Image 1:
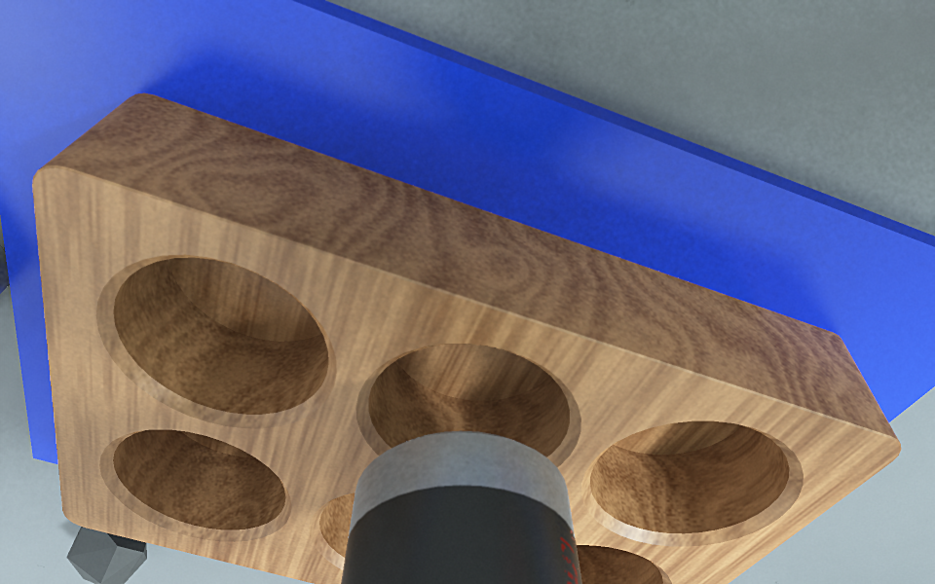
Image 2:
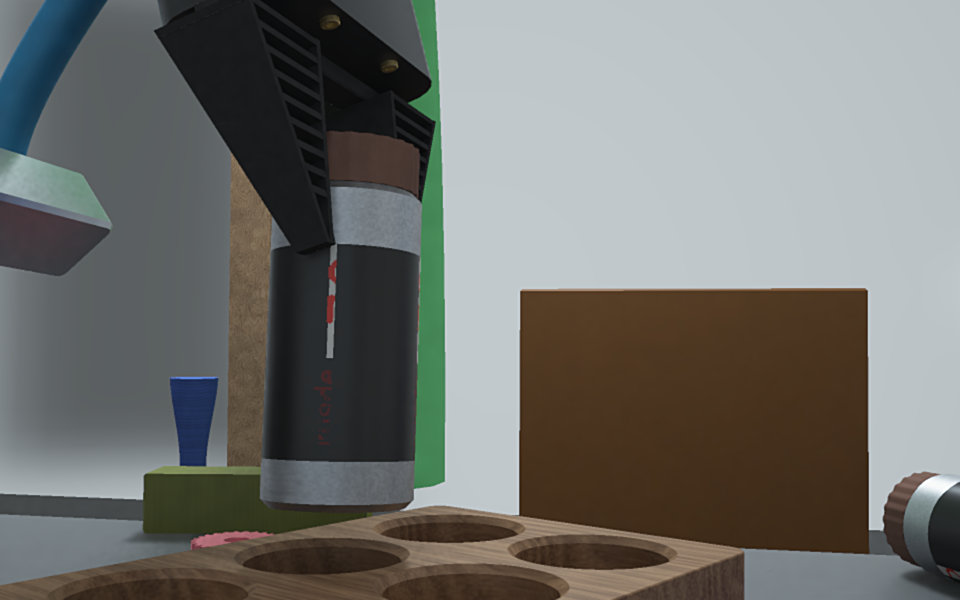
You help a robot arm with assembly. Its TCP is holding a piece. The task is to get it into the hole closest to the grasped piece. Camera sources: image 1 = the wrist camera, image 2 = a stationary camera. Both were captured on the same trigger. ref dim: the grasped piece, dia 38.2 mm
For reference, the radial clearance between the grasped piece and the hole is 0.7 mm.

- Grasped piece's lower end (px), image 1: (461, 491)
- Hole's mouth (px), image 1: (467, 425)
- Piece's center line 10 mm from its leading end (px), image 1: (461, 542)
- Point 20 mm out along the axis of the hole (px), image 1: (458, 518)
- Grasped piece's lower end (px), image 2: (337, 506)
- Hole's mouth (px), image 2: (323, 554)
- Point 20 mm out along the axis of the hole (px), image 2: (323, 474)
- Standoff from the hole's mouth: 12.2 mm
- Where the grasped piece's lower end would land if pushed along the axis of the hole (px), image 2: (336, 556)
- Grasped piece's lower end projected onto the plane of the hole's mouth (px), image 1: (466, 437)
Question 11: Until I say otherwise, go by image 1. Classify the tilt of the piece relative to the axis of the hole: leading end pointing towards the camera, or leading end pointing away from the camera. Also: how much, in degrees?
1 degree away
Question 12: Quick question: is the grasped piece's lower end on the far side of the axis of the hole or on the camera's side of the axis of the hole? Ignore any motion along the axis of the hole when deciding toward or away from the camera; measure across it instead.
Far side
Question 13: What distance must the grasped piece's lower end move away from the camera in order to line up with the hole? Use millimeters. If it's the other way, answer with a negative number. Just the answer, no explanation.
-3.9
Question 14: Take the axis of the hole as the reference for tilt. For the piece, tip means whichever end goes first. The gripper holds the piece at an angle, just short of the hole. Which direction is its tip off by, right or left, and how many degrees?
Left, 5 degrees
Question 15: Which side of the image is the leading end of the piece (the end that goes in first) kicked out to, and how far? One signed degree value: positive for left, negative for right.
5°
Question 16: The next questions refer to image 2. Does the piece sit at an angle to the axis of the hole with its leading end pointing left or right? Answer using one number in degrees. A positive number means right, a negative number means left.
-1
